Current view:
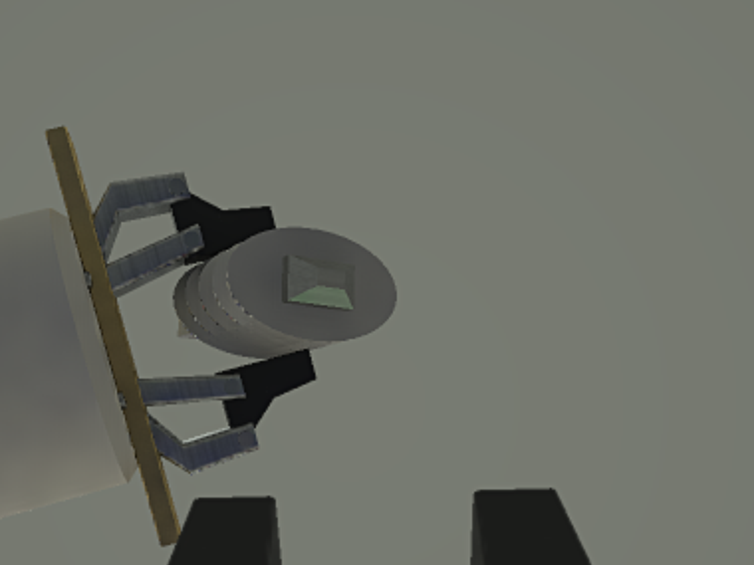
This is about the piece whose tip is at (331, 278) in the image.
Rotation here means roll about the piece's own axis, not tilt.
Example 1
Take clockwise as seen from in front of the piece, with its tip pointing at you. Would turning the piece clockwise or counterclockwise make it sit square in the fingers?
Counterclockwise
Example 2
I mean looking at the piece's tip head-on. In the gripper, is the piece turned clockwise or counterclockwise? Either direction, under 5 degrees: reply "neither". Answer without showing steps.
Clockwise
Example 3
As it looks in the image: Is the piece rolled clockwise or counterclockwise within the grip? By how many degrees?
19 degrees clockwise
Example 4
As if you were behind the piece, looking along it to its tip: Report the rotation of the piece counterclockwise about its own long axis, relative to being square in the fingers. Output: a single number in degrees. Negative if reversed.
19
